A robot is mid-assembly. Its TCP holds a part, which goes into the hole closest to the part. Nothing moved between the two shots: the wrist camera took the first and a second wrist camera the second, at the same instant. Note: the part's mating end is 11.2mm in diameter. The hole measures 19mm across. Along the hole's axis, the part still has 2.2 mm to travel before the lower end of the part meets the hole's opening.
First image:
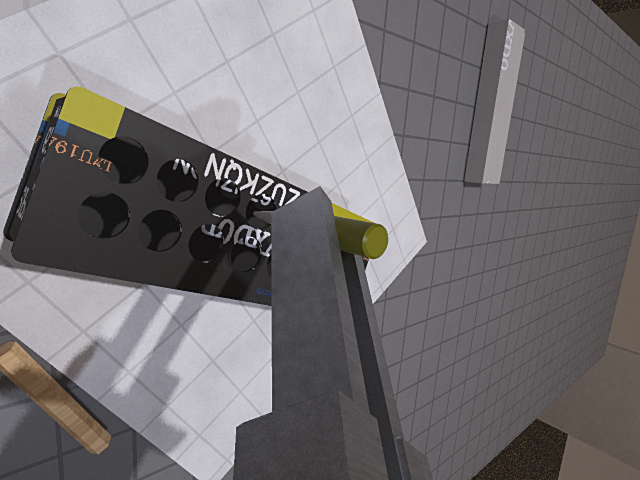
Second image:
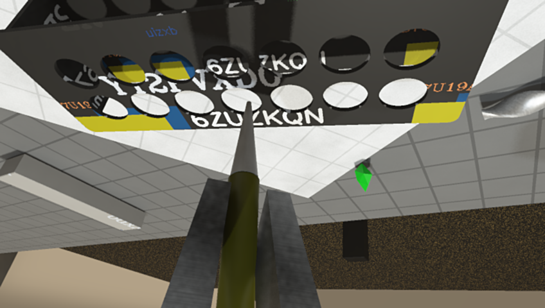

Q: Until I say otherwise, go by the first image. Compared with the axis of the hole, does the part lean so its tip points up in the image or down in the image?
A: Down

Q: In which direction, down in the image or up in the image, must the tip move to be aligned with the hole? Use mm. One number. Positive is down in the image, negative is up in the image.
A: -1.7

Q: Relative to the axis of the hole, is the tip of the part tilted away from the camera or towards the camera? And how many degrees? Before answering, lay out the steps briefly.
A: If it were straight, the part would be seen about 33° from end-on
It's seen about 28° from end-on
Its back end leans 33 - 28 = 5° towards the camera, so its tip points away from the camera
Final answer: Away, 5°

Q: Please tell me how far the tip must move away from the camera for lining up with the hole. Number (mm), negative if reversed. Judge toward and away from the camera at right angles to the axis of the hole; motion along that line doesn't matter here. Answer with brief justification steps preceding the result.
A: The first image: tip at (255, 213), hole at (261, 211)
The second image: tip at (249, 102), hole at (241, 102)
Let g be the gap along the axis, d the offset away from the first image's camera, and s the offset downward in the first image
s ≈ 1.7 mm
In the first image it looks -2.7 mm out along the axis: 0.56 g + 0.83 d - 0.01 s = -2.7
In the second image it looks 3.5 mm across the axis (right is positive): -0.89 d - 0.45 s = 3.5
Solving: g = 2.3 mm, d = -4.8 mm
Final answer: 4.8
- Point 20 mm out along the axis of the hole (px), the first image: (284, 218)
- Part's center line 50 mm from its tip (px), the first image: (312, 226)
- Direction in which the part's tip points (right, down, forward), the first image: [-0.59, -0.16, 0.79]
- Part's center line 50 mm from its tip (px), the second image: (242, 207)
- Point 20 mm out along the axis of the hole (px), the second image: (233, 138)
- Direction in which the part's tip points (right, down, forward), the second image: [0.01, -0.85, 0.52]
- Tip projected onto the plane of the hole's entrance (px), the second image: (249, 98)
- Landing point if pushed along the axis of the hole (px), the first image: (253, 212)

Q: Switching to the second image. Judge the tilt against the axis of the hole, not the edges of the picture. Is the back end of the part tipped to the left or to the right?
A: right

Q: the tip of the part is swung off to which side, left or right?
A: left
